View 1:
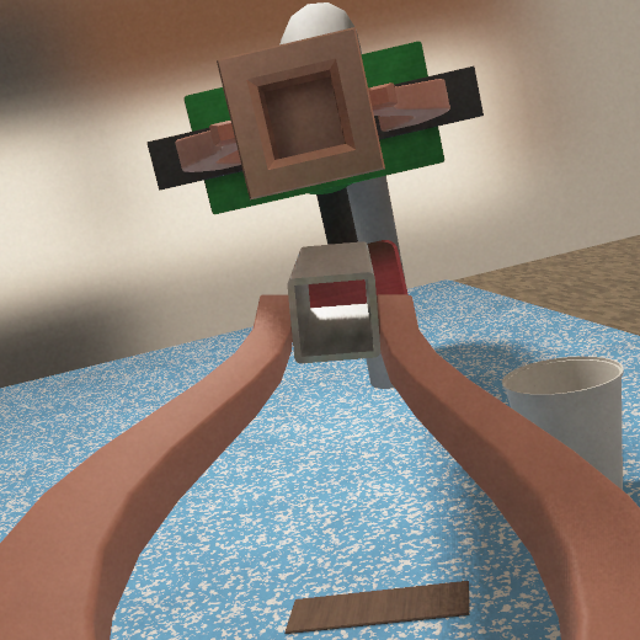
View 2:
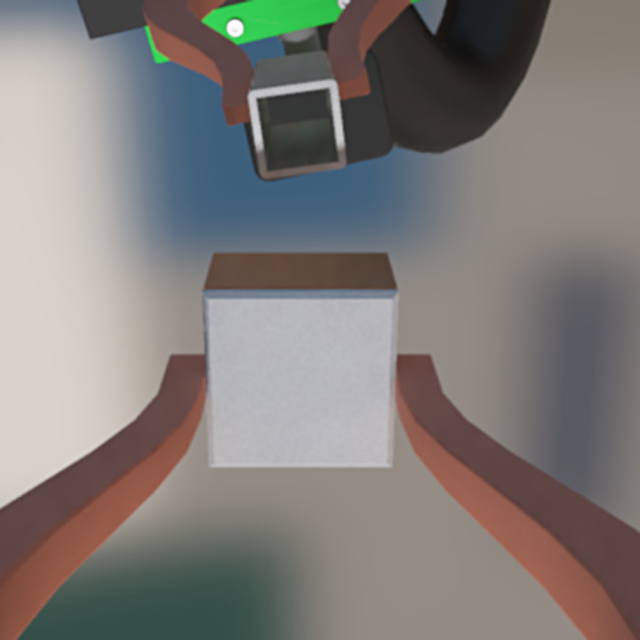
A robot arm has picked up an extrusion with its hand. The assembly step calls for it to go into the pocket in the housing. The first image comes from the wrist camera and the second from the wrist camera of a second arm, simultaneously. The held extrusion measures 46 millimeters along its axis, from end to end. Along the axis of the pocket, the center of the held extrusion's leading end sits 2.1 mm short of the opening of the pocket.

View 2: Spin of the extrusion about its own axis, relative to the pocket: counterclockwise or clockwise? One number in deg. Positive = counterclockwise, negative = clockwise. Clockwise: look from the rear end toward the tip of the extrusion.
-8
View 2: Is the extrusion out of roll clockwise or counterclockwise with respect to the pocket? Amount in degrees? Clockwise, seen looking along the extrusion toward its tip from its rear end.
clockwise, 8°
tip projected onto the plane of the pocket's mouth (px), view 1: [336, 276]
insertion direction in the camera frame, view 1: [0.00, -0.19, 0.98]
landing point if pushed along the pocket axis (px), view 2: [297, 132]
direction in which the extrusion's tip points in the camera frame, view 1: [0.01, -0.21, 0.98]
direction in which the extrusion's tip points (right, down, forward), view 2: [0.02, 0.39, -0.92]
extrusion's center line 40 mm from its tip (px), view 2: [296, 95]
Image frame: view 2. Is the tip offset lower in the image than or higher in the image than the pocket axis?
higher
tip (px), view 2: [297, 130]
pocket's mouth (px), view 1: [301, 114]
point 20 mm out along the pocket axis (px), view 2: [300, 299]
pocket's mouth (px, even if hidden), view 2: [300, 333]
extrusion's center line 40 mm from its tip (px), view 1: [334, 312]
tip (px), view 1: [336, 277]
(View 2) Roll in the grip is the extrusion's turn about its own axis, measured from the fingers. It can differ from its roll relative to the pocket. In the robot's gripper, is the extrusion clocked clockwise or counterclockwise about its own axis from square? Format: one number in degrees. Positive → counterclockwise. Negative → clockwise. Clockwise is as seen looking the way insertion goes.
5
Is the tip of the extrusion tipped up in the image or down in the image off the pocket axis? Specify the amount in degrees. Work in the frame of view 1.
up, 1°
